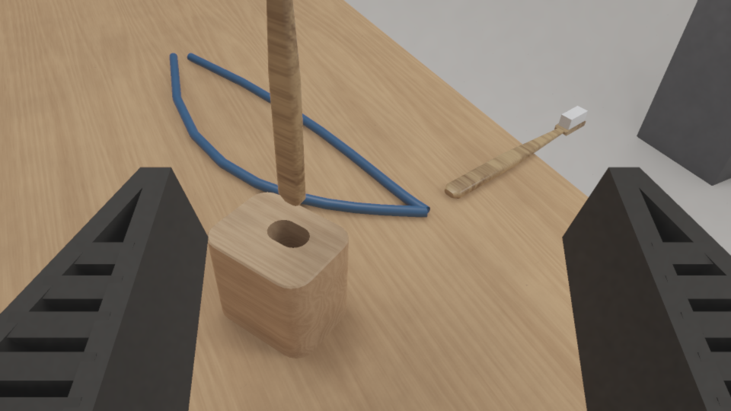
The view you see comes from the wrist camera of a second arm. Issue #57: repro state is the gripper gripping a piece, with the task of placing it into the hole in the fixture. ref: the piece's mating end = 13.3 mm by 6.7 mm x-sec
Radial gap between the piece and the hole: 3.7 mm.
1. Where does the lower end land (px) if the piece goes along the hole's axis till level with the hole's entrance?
(294, 227)
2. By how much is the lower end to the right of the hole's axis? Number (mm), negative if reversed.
2.7
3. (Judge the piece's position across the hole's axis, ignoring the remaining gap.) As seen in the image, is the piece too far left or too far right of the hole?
Too far right
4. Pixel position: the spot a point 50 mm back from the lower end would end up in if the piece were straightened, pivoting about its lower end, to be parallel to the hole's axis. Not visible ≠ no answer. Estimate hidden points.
(286, 101)
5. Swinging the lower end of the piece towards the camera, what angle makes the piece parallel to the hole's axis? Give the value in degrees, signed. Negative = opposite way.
0
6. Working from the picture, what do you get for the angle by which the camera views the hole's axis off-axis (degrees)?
46°
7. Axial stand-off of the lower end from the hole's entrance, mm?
16.1 mm
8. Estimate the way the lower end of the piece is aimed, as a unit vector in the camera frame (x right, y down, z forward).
[-0.04, 0.75, 0.66]
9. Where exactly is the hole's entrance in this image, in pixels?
(288, 233)
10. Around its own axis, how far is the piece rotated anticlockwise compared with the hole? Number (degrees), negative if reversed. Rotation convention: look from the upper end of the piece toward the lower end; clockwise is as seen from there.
0
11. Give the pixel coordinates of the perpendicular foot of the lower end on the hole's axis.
(286, 206)
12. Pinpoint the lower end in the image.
(292, 201)
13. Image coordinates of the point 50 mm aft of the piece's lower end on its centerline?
(286, 100)
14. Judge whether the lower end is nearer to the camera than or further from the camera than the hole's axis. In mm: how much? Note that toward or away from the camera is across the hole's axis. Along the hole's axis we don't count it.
further, 3.5 mm
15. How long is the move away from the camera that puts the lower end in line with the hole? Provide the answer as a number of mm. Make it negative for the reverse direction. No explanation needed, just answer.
-3.5
